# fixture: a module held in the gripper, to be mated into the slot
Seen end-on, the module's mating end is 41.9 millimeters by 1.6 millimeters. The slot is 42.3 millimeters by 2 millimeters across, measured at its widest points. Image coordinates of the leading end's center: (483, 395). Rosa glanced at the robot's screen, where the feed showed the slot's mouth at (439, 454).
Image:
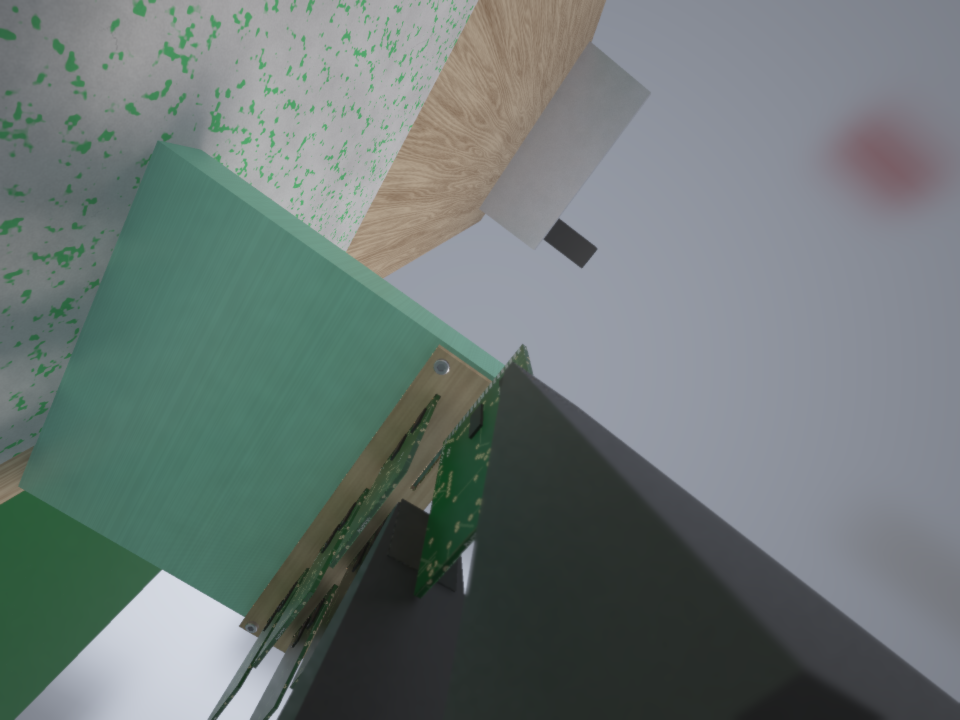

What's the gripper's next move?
Swing the module's tail end 4° left, pivoting on its leading end. Move the module 9.2 mm left and 41.6 mm farther from the camera. Then push it straight in.

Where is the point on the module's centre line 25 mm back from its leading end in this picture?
(481, 436)

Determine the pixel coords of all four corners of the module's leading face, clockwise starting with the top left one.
(522, 343), (526, 346), (447, 443), (443, 440)

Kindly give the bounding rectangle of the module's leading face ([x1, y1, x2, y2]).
[443, 343, 526, 443]

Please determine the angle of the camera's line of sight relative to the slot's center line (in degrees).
31

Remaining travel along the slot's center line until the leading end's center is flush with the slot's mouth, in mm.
28.8 mm

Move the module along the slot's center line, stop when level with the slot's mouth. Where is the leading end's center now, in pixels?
(488, 366)

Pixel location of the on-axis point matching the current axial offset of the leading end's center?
(425, 496)

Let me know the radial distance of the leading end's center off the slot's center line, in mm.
42.6
